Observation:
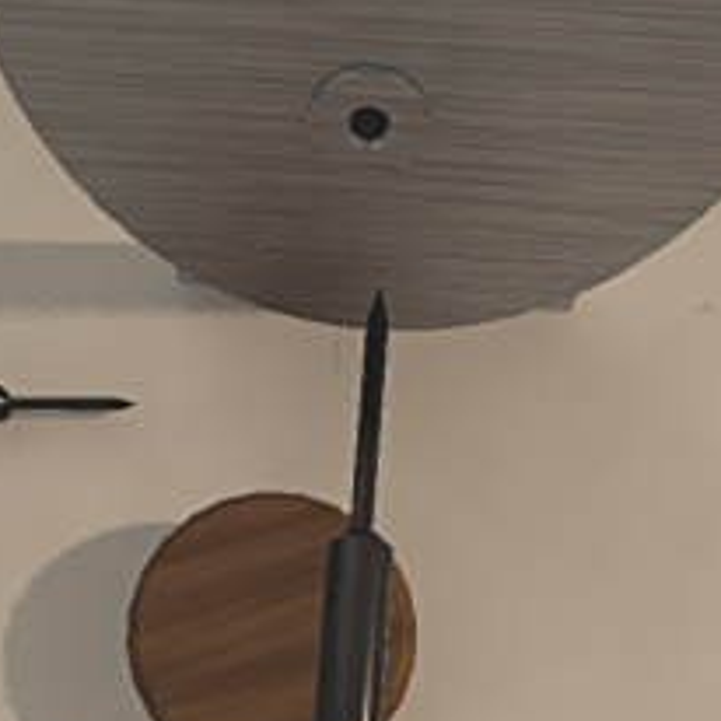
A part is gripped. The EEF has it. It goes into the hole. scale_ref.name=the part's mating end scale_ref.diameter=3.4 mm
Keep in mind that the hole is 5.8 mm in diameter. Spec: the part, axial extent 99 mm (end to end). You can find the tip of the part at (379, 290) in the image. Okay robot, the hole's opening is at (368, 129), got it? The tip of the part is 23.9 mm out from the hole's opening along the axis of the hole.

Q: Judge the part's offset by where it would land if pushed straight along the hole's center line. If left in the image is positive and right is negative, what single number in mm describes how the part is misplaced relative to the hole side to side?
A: -3.7 mm

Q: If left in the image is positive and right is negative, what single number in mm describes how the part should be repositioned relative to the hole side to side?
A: +3.7 mm

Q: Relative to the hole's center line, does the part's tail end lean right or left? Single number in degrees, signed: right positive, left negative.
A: 0

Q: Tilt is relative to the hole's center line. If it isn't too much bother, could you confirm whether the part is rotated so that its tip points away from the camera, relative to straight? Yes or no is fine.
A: Yes

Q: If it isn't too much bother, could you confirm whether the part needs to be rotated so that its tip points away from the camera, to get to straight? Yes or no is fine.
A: No
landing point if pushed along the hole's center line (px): (393, 131)
